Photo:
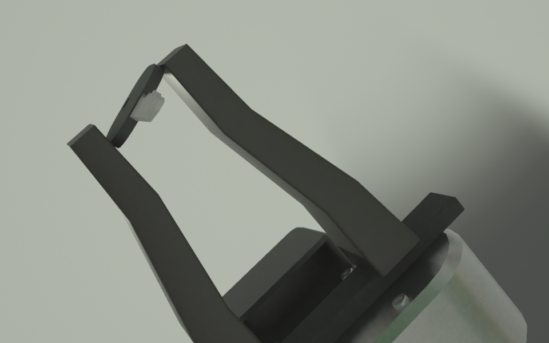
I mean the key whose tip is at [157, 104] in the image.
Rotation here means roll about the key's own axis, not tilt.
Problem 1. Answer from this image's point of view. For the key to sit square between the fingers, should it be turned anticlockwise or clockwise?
Clockwise
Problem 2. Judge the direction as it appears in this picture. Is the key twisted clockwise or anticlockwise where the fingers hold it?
Anticlockwise
